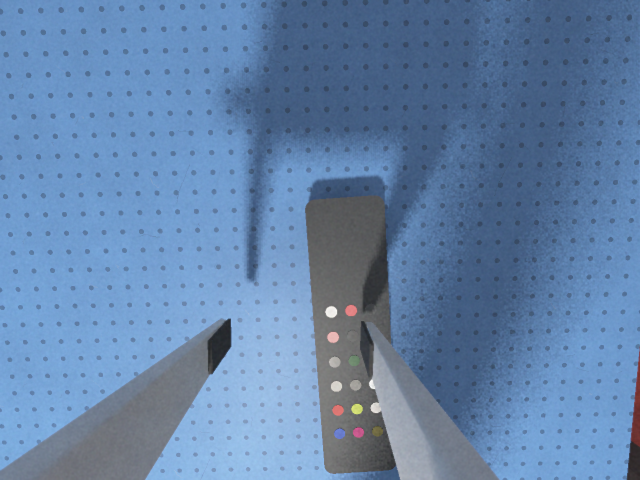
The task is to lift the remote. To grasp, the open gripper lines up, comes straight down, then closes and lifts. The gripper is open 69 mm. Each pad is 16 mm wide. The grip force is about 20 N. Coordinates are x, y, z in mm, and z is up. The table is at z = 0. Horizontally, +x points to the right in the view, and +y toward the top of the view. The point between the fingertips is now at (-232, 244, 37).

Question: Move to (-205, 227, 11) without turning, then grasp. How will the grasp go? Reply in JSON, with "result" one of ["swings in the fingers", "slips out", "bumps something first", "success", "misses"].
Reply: {"result": "success"}

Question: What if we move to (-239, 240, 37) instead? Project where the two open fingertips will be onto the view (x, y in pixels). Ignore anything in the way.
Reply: (218, 338) and (346, 341)

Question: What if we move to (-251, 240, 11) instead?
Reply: (217, 318) and (325, 320)

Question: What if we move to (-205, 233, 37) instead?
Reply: (282, 351) and (410, 353)
